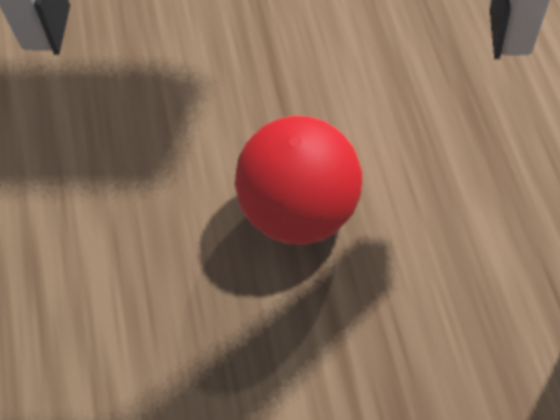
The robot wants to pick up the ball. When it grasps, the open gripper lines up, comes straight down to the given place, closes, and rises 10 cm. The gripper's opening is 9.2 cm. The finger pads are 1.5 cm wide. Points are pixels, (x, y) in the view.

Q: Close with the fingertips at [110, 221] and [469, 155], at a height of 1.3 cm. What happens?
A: It's held firmly, and lifts cleanly.
